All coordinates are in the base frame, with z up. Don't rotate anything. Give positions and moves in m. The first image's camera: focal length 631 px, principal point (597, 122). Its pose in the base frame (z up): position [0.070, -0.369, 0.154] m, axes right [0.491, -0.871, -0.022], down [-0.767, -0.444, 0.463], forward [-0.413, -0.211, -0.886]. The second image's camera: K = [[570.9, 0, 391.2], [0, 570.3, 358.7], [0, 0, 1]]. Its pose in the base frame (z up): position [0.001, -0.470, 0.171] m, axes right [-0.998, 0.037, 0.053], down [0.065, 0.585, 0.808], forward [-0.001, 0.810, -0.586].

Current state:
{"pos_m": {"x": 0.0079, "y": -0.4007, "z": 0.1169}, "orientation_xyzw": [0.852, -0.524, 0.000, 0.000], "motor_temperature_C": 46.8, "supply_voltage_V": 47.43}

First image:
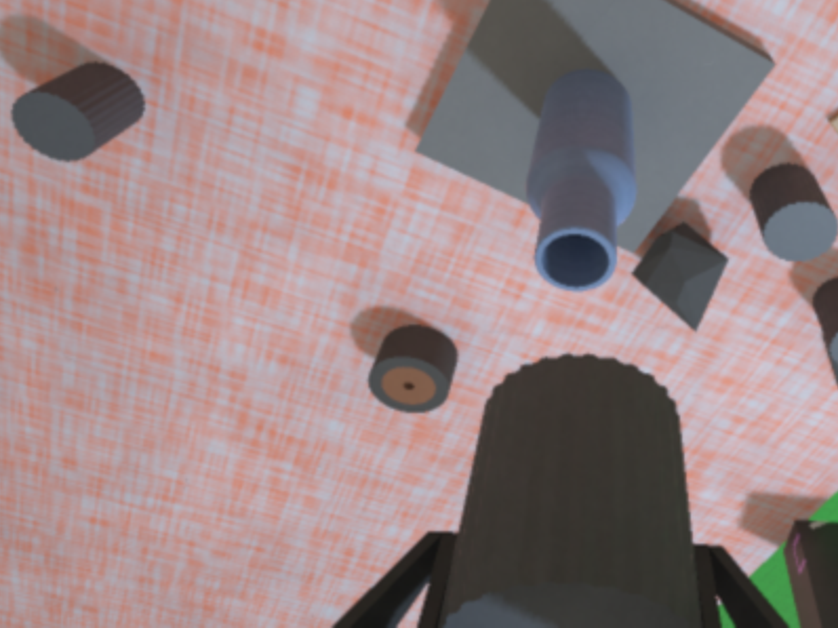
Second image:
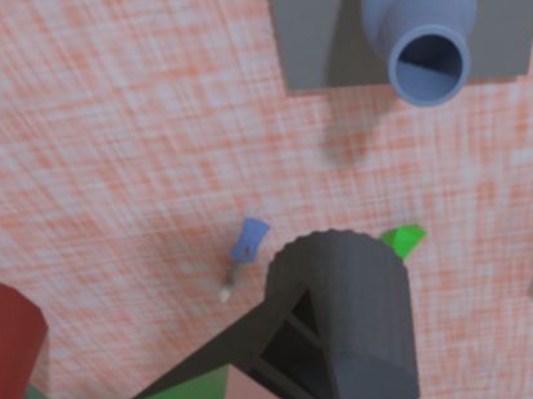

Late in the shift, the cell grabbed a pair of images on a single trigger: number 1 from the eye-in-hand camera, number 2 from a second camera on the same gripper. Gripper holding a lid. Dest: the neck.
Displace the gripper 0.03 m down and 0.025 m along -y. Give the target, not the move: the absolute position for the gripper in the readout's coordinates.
{"x": 0.0079, "y": -0.4257, "z": 0.0869}
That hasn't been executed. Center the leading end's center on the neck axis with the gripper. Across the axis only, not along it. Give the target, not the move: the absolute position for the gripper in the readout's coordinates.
{"x": -0.0124, "y": -0.4075, "z": 0.1169}
